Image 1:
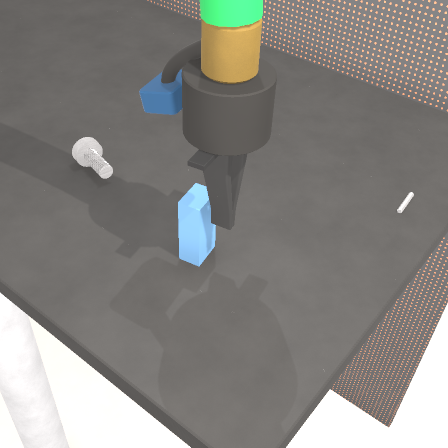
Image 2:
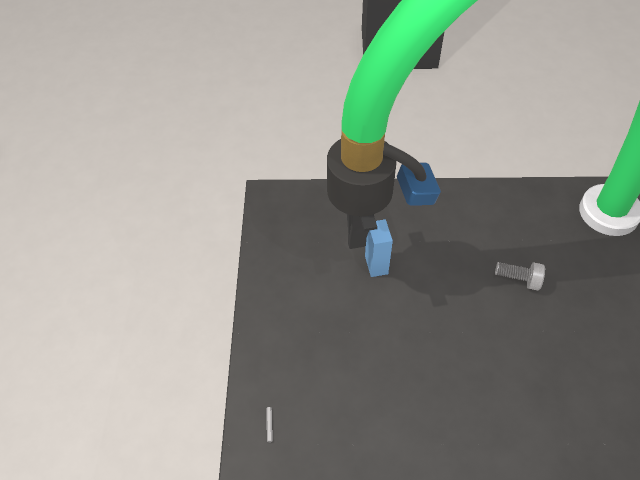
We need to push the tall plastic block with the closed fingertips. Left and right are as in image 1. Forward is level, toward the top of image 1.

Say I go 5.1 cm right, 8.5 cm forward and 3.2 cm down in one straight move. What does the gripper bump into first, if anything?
Nothing
